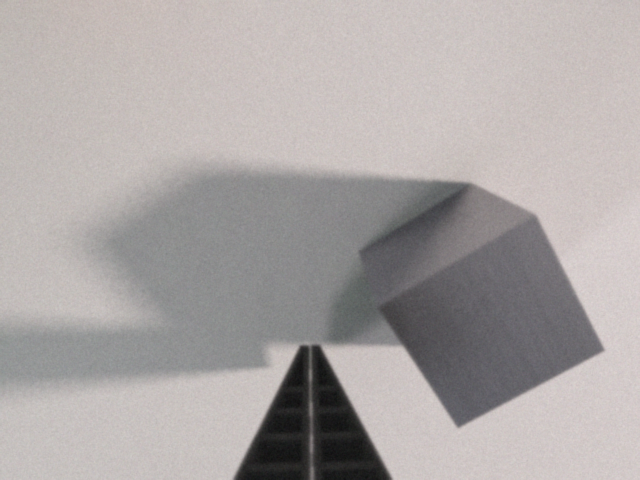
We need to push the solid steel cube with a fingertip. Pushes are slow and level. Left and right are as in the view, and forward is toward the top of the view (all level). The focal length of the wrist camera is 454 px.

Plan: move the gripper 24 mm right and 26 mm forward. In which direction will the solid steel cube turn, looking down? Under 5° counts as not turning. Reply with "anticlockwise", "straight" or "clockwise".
clockwise
